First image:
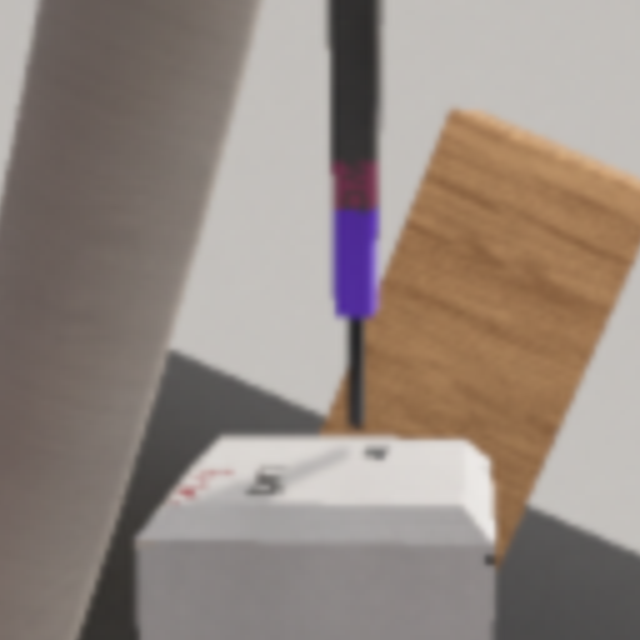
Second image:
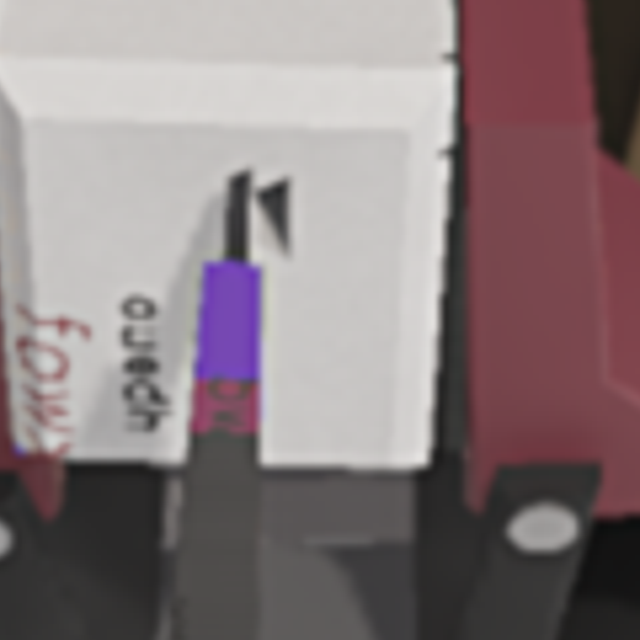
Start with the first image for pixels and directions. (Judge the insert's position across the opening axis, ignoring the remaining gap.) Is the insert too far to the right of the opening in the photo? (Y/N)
N
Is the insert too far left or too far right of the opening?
left
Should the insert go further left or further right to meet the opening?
right
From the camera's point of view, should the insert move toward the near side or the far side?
Toward the near side.
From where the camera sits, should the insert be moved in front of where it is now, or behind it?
in front
